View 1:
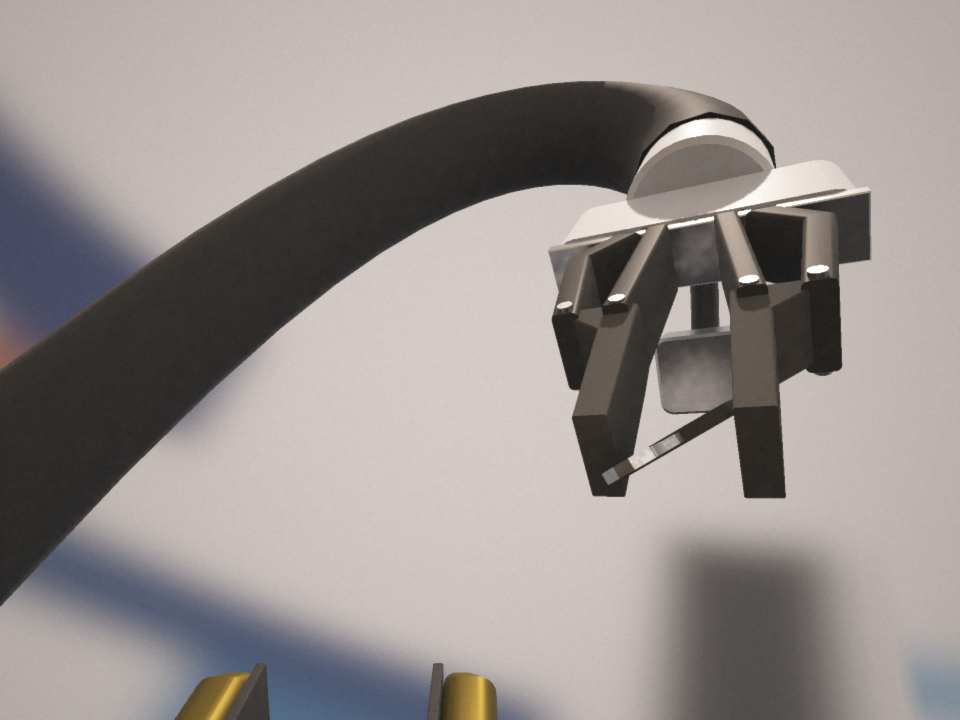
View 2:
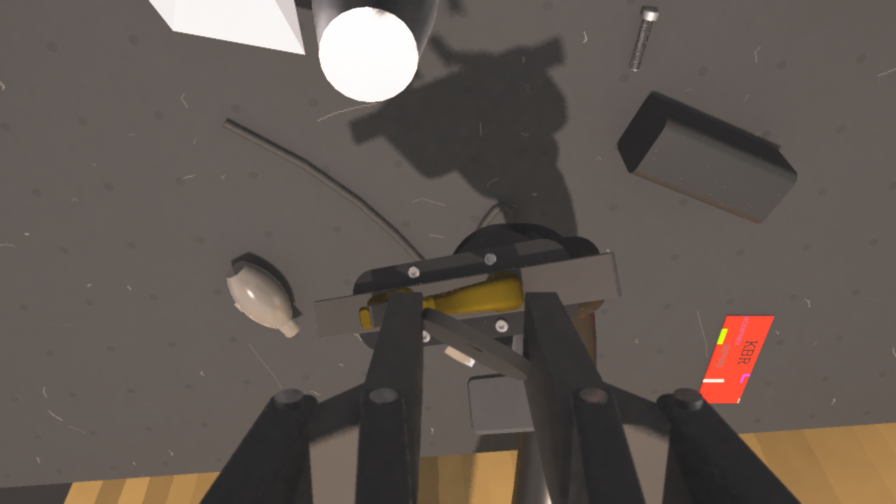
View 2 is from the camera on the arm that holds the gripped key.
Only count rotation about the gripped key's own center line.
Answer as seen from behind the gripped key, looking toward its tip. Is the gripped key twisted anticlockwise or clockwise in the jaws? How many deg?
29 deg clockwise
